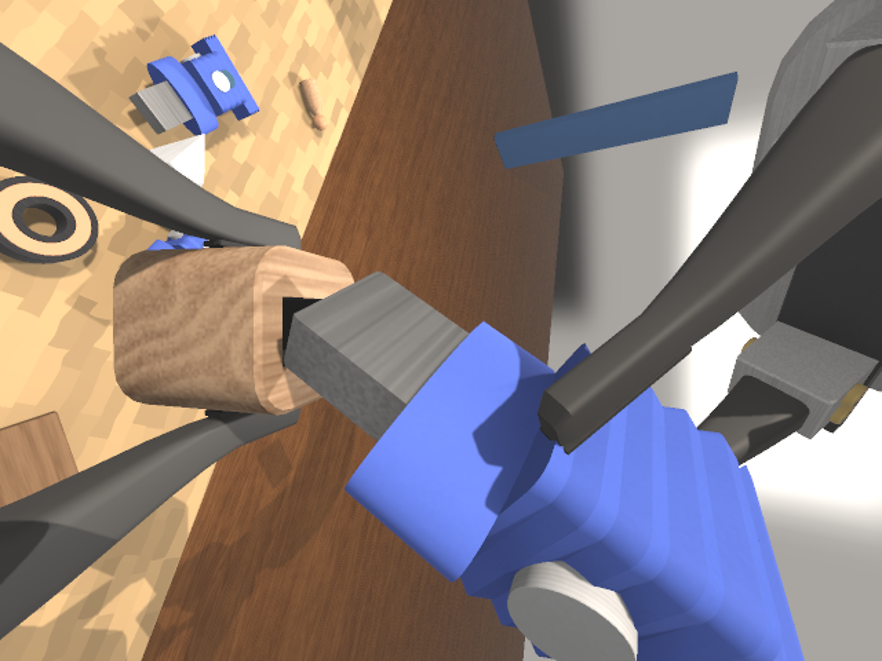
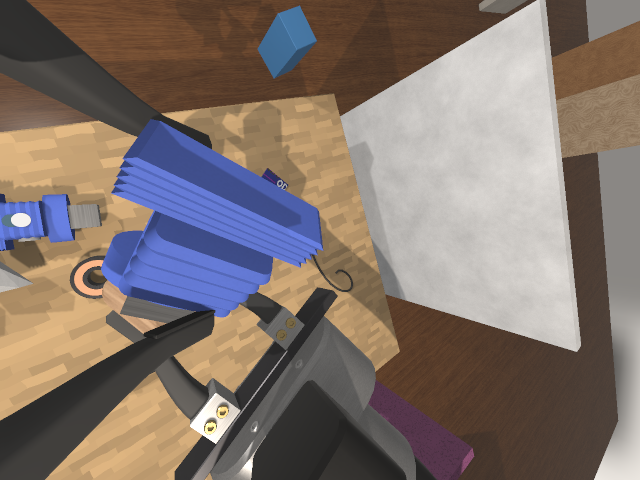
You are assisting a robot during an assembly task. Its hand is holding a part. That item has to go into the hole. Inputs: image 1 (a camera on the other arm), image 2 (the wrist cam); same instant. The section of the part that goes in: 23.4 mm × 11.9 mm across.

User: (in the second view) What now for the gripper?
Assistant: Swing the part's back end 22° left and 25° down in the image, pivoting on its tip. Roll it 28° clockwise, as seen from its back end. Shift the part 1.4 mm left and 5.7 mm up in the image. Then slide it straight in.
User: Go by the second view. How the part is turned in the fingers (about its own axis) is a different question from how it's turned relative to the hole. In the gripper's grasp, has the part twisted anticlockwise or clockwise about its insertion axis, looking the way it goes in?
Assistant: Clockwise
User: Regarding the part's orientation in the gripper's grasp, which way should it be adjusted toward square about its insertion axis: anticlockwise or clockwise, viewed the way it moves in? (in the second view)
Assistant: Anticlockwise
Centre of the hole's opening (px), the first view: (318, 328)
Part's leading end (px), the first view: (333, 312)
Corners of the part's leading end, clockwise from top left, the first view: (293, 313), (376, 271), (362, 311), (283, 360)
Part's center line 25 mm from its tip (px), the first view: (439, 392)
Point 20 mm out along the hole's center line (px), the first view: (411, 330)
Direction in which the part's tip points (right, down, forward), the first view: [-0.80, -0.57, 0.18]
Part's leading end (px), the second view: (155, 307)
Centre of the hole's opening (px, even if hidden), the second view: (156, 293)
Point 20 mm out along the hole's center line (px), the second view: (145, 295)
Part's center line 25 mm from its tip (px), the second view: (175, 282)
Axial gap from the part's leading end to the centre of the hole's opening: 5.9 mm
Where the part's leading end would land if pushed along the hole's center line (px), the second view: (158, 306)
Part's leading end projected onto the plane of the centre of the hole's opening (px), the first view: (305, 312)
